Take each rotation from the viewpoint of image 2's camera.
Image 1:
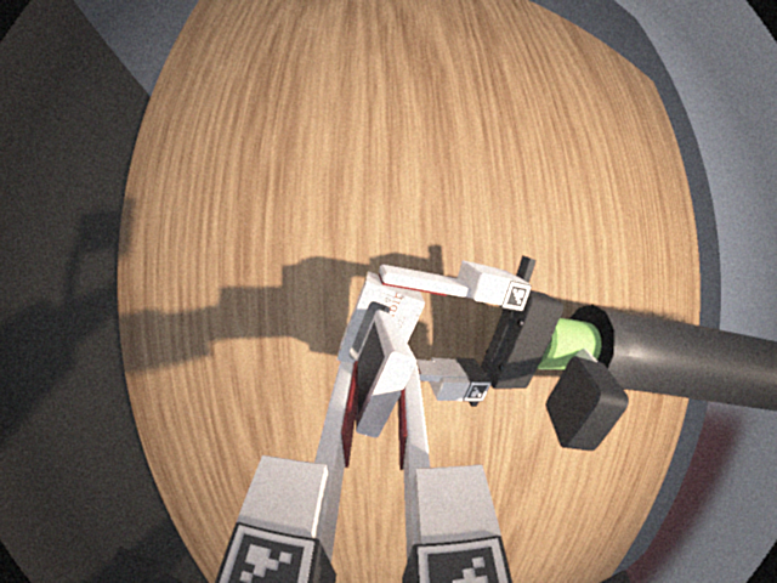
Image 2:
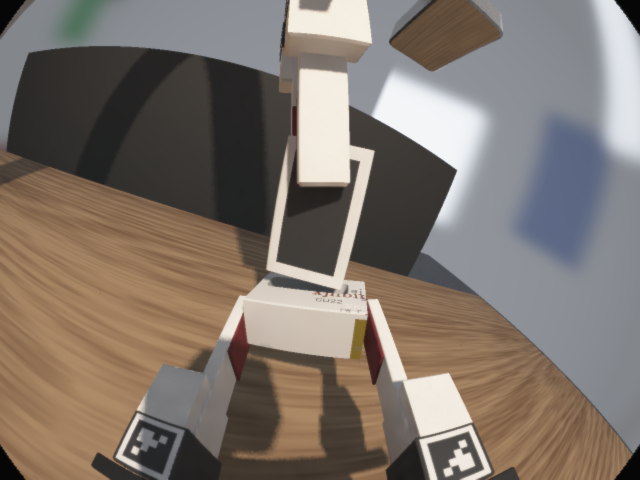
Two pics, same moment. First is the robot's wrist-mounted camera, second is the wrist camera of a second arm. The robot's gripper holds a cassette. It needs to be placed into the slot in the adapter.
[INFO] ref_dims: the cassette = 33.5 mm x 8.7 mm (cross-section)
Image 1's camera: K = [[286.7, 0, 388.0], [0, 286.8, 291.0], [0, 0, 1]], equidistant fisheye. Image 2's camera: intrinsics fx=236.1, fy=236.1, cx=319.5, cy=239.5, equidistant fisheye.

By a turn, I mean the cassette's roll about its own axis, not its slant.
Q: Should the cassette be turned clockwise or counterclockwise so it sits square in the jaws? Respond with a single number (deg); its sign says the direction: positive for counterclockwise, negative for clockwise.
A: 21
